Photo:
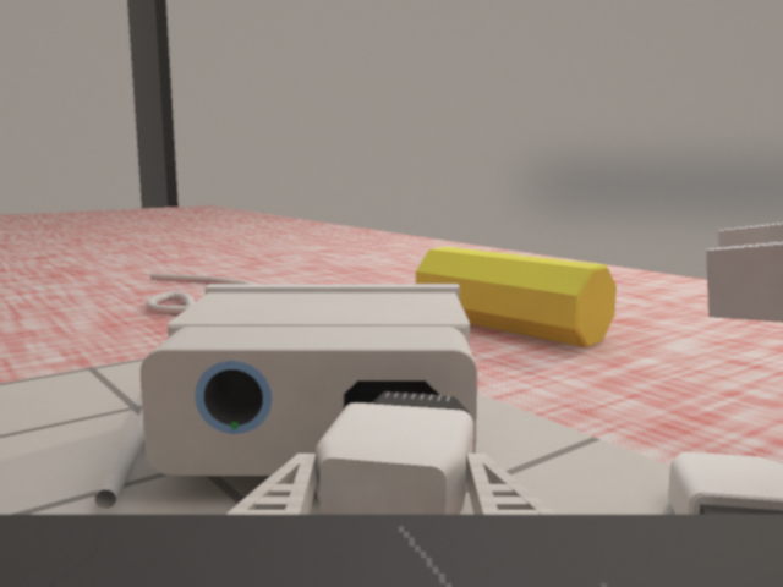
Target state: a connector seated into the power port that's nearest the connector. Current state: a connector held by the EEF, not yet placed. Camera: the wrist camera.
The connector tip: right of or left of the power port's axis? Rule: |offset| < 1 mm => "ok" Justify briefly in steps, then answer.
Tip at (419, 411), power port at (391, 397)
Gap along the axis ≈ 10.2 mm
Pushed straight in, it lands at (417, 397)
Its miss has a component of 26.0 px right
Scale that way ≈ 3.95 px/mm
Offset = 26.0 / 3.95 = 6.6 mm
So: Right

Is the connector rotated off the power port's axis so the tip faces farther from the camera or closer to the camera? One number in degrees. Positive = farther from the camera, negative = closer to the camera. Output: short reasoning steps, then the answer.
Tip at (419, 411)
30 mm back along its center line: (395, 463)
If it were straight, that would be at (424, 466)
The difference has a component of 3.7 px closer to the camera
At about 4.75 px/mm, that's 3.7 / 4.75 = 0.8 mm
Its back end leans asin(0.8 / 30) = 2° that way, so its tip points farther from the camera
So: 2

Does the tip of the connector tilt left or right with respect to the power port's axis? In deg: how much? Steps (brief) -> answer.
Tip at (419, 411)
30 mm back along its center line: (395, 463)
If it were straight, that would be at (424, 466)
The difference has a component of 29.7 px left
At about 5.09 px/mm, that's 29.7 / 5.09 = 5.8 mm
Its back end leans asin(5.8 / 30) = 11° that way, so its tip points right
So: Right, 11°

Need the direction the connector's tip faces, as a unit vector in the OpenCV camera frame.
[0.20, -0.17, 0.96]
